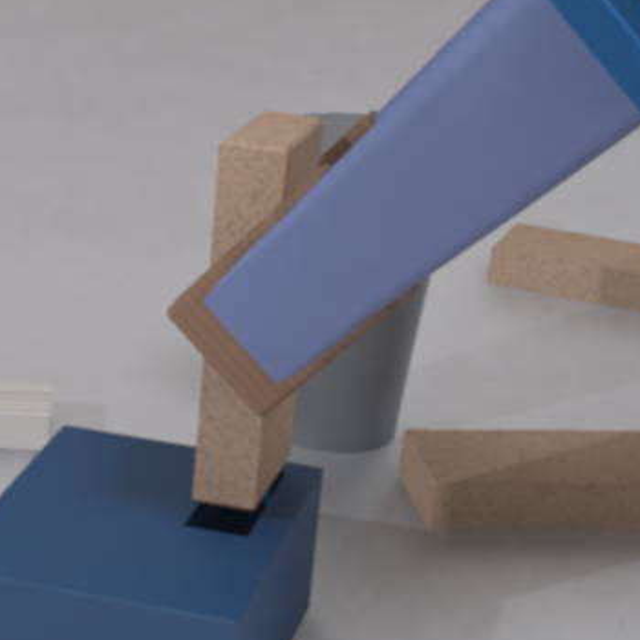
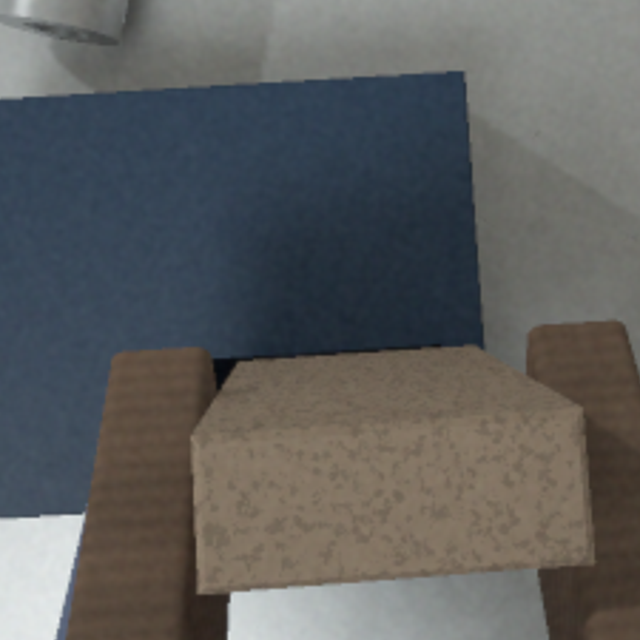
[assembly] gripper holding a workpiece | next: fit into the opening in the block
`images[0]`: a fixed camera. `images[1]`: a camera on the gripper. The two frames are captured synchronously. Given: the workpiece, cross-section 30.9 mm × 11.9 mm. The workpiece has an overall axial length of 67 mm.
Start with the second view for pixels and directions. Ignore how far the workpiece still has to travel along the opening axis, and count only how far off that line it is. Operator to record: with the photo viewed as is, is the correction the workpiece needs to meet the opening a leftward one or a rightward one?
Leftward
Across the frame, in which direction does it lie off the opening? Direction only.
right
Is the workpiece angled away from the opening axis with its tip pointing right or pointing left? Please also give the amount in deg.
left, 2°
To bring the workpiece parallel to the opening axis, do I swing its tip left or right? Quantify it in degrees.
right, 2°
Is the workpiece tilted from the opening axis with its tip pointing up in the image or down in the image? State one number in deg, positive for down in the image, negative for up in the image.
0
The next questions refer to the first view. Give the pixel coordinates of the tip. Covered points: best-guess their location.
[242, 478]
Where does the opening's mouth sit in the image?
[236, 498]
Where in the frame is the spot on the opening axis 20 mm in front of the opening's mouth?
[243, 401]
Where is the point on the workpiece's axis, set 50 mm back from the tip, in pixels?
[265, 223]
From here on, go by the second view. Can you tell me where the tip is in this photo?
[359, 399]
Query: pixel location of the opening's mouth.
[325, 399]
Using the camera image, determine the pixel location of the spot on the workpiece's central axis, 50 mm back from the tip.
[381, 464]
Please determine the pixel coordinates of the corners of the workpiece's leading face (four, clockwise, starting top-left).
[244, 365], [469, 350], [474, 432], [248, 449]
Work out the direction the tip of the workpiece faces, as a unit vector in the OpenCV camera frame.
[-0.05, 0.12, 0.99]
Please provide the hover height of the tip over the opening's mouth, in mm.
2.3 mm
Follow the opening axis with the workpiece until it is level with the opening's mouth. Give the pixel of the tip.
[359, 397]
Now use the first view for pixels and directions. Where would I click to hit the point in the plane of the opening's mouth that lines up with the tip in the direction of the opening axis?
[241, 489]
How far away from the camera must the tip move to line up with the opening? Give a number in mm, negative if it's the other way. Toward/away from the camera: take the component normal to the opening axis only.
-4.5
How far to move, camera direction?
4.5 mm toward the camera.
